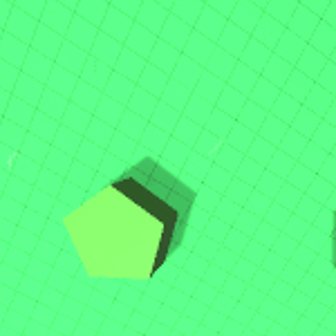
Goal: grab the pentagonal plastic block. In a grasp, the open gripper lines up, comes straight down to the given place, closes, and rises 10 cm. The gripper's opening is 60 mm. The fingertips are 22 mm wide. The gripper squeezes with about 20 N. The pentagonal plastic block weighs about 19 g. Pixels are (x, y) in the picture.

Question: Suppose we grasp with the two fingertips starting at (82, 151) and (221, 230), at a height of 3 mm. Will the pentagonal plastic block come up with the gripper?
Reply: Yes.
